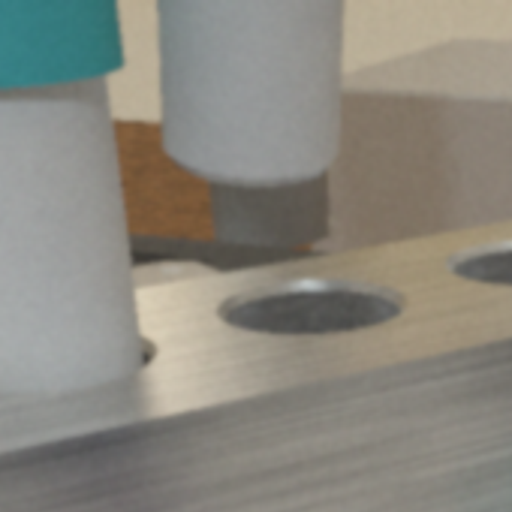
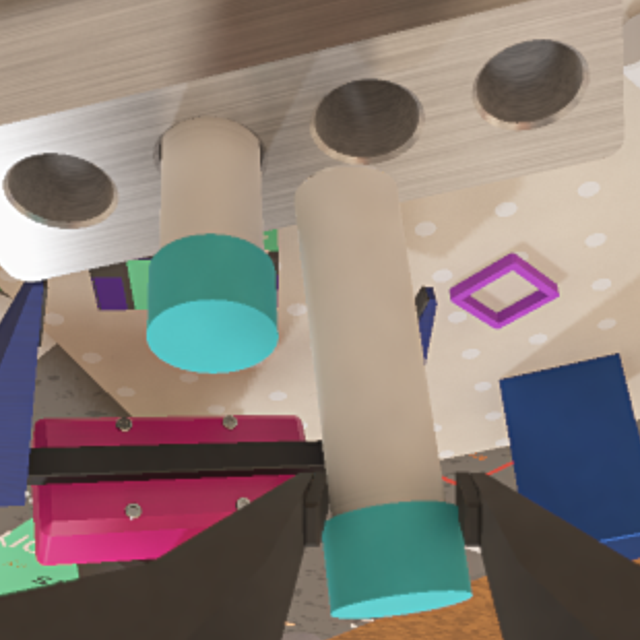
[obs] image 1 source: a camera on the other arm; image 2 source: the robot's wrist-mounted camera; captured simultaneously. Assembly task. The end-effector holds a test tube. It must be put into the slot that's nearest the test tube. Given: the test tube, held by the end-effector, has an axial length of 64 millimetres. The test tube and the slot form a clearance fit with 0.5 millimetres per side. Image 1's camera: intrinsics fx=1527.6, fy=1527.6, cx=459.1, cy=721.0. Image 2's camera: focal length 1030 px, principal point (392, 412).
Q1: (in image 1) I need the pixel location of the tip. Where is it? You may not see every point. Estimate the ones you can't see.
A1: (251, 155)
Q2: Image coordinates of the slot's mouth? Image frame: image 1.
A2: (312, 305)
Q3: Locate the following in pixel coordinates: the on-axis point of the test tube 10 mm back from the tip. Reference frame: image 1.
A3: (251, 42)
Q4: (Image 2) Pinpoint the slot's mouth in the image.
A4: (367, 123)
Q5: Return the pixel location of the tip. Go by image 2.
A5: (345, 189)
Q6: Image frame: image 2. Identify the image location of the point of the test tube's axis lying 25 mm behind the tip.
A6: (365, 338)
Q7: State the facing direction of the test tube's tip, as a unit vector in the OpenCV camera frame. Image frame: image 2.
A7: [-0.13, -0.94, 0.31]
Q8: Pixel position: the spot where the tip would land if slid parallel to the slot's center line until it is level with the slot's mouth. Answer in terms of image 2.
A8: (338, 122)
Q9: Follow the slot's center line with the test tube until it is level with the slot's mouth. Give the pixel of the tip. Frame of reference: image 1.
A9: (264, 310)
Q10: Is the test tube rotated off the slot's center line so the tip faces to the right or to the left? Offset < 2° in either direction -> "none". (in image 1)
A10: left
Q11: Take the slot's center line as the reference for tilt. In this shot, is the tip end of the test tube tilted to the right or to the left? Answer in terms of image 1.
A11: It's tilted to the left.
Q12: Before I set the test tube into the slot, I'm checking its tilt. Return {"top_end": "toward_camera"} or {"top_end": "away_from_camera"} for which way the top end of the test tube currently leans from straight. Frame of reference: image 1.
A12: {"top_end": "toward_camera"}
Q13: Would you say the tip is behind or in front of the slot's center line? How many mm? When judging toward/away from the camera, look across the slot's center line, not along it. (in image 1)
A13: 0.6 mm in front
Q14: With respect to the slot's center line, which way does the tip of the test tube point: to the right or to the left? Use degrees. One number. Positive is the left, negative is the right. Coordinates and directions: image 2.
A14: 2
